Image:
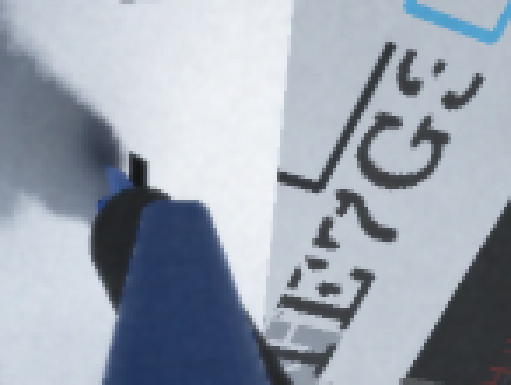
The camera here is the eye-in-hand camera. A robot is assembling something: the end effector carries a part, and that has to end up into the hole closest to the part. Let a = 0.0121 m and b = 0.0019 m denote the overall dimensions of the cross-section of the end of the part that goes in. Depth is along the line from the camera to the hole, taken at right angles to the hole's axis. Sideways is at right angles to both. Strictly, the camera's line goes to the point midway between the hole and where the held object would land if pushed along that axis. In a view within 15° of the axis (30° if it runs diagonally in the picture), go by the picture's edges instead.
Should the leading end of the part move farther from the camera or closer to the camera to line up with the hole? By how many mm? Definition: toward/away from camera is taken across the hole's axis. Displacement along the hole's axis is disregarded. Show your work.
Tip at [118, 204], hole at [138, 201]
Gap along the axis ≈ 1.2 mm
Pushed straight in, it lands at [115, 199]
Its miss has a component of 13.1 px closer to the camera
Scale that way ≈ 7.69 px/mm
Offset = 13.1 / 7.69 = 1.7 mm
Final answer: Farther, 1.7 mm
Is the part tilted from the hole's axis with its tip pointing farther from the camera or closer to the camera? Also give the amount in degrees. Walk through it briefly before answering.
If it were straight, the part would be seen about 31° from end-on
It's seen about 31° from end-on
Its back end leans 31 - 31 = 0°
Final answer: 0°
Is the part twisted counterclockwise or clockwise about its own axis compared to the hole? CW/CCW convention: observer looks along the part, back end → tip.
Counterclockwise
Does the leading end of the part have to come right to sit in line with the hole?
Yes
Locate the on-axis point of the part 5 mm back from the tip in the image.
[130, 225]
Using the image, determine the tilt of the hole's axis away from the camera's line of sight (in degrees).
32°
